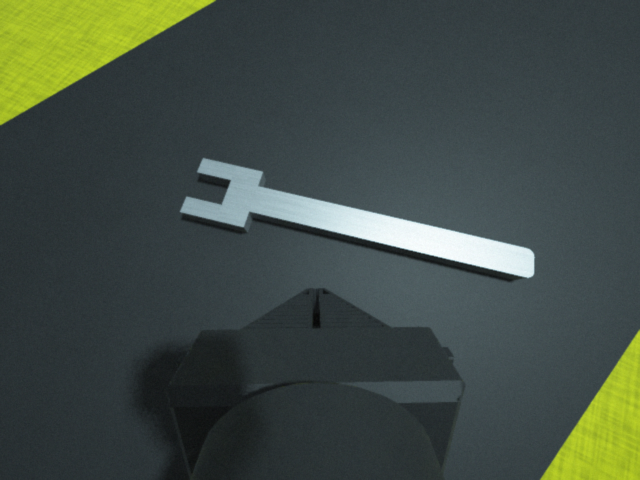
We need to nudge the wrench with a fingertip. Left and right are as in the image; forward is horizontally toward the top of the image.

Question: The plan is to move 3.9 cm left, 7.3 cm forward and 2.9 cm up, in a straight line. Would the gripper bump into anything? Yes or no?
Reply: No

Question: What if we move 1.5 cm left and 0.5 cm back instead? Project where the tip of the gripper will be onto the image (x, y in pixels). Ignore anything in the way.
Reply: [287, 304]

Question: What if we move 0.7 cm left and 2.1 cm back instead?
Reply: [302, 333]

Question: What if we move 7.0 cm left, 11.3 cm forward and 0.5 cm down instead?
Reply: [214, 127]

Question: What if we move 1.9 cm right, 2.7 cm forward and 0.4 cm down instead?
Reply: [348, 248]
